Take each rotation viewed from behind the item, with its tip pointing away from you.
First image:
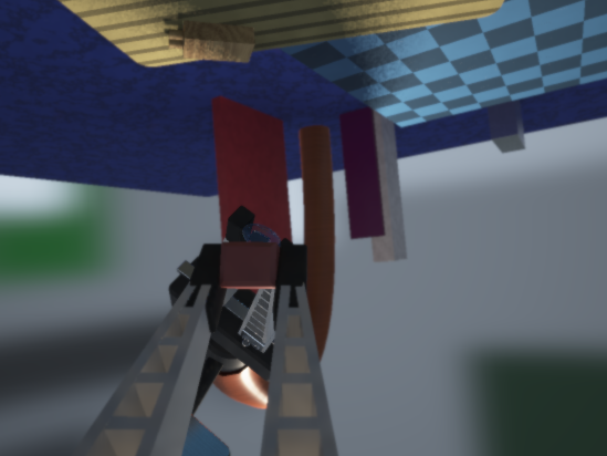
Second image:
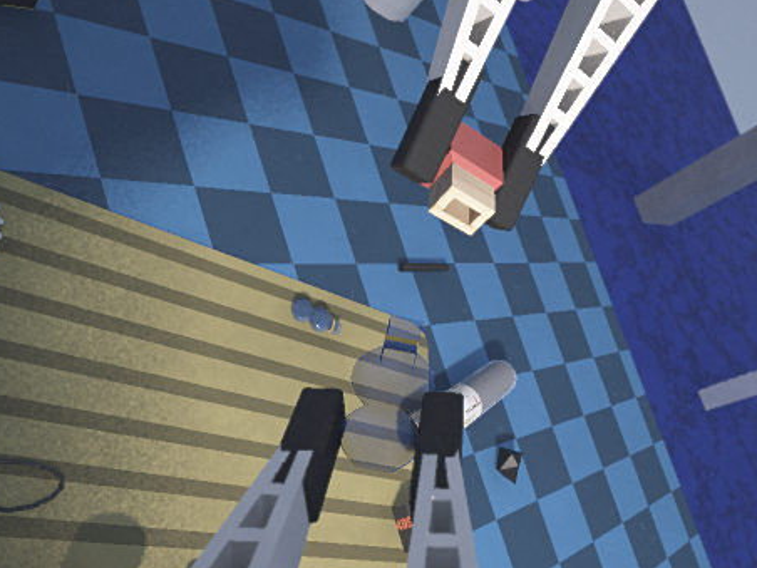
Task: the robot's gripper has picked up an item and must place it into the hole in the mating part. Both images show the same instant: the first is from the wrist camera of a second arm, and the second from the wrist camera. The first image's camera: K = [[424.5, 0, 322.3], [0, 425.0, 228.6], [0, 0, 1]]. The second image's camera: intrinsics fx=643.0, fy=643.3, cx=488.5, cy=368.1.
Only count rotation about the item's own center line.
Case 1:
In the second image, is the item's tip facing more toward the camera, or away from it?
Away
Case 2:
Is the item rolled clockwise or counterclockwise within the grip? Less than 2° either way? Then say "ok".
Clockwise
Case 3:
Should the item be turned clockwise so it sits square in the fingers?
No
